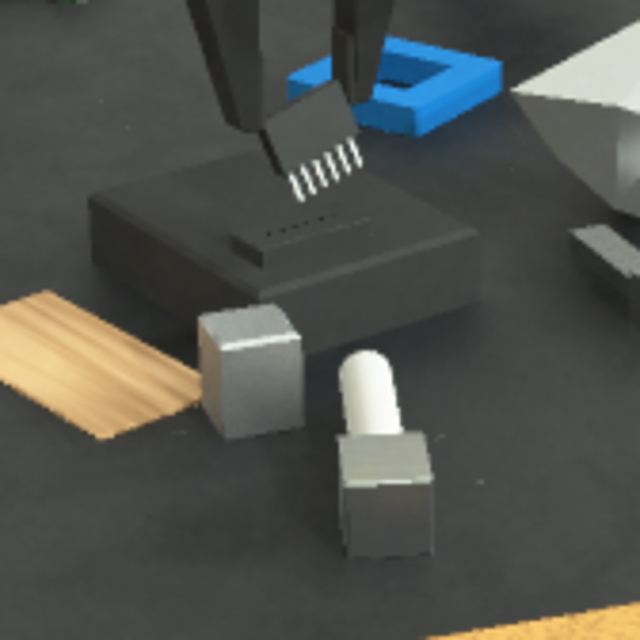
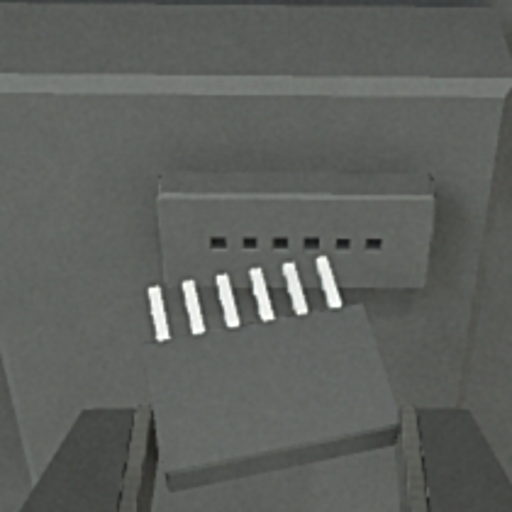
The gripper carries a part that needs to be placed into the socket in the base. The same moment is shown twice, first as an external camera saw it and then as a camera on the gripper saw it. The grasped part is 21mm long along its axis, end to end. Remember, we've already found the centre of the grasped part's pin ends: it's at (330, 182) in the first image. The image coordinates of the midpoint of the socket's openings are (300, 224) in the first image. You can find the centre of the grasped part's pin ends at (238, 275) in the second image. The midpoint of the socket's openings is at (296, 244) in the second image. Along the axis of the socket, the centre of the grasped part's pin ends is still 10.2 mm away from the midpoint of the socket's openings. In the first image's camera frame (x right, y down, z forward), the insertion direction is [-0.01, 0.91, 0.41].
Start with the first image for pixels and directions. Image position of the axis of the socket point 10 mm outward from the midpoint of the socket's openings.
(299, 184)

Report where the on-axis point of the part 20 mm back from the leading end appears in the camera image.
(297, 104)

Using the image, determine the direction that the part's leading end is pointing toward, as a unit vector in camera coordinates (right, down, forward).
[0.35, 0.88, 0.32]

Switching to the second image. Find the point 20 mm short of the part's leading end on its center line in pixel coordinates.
(283, 449)

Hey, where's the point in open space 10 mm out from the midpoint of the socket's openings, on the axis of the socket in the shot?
(296, 302)

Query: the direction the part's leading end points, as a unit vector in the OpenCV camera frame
[-0.24, -0.81, 0.53]

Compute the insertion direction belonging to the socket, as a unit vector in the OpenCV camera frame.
[0.00, -0.64, 0.77]

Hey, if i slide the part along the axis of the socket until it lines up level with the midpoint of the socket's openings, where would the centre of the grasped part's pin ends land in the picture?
(242, 216)

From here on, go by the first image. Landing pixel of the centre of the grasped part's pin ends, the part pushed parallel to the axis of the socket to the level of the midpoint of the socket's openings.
(331, 223)

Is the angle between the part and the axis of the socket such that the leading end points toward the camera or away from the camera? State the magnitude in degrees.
Toward, 6 degrees

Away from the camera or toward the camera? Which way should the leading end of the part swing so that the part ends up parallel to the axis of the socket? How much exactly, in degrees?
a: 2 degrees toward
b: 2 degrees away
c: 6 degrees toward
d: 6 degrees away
d

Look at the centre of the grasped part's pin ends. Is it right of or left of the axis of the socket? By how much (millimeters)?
Right, 7.1 mm

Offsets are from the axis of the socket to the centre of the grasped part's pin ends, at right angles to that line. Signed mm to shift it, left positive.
7.1 mm

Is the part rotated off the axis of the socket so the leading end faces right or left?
Right

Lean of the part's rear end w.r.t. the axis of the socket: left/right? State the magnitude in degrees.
Left, 21 degrees

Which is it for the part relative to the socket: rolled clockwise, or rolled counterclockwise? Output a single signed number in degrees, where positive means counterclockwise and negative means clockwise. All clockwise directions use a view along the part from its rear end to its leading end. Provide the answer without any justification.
1

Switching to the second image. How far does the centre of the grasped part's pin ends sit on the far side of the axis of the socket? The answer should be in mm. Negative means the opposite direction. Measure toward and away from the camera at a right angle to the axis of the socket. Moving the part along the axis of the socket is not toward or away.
-3.6

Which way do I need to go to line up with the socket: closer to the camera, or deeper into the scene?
Deeper into the scene.

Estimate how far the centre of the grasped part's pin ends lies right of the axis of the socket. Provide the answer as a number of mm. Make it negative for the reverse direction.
-6.1

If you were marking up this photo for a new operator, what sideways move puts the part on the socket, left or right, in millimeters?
Right, 6.1 mm
